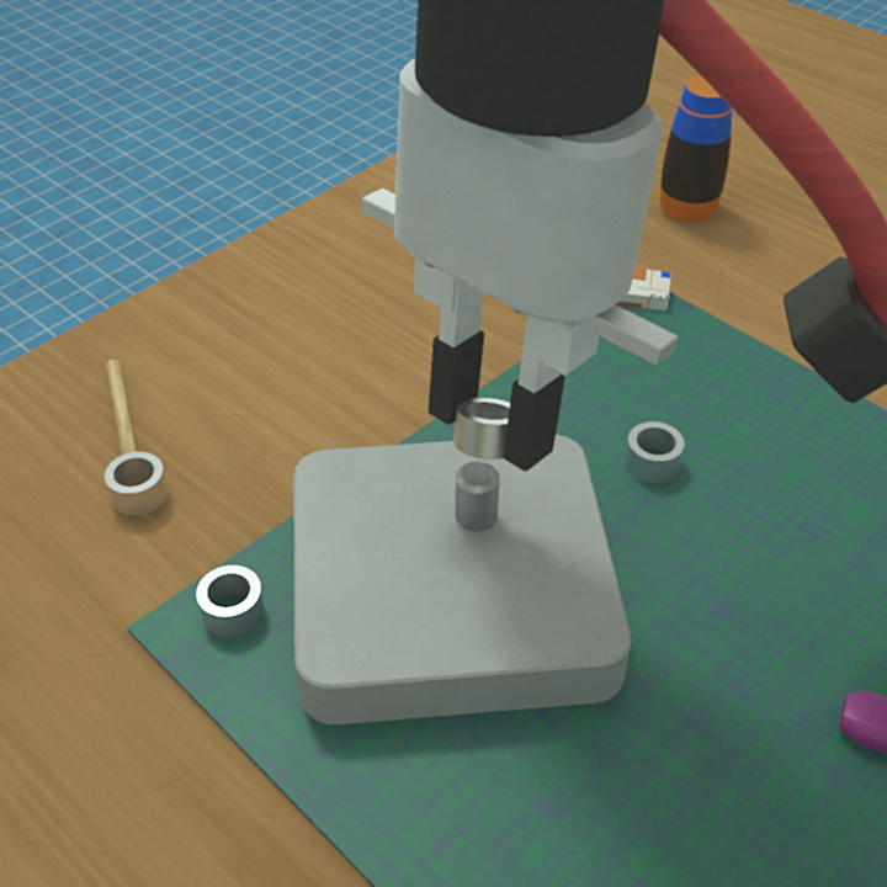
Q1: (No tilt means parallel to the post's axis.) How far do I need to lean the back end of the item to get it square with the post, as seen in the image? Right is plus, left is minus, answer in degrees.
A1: -4.2°

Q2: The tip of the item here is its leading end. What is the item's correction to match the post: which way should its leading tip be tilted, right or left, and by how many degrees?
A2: Right, 4.2 degrees

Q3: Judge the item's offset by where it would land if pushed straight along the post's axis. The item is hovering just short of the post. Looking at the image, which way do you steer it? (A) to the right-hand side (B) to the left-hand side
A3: B

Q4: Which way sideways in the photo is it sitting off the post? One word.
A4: right

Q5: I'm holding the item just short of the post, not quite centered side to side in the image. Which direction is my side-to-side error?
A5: Rightward.

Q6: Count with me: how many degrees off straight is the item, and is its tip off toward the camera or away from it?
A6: 21.1 degrees, toward the camera.
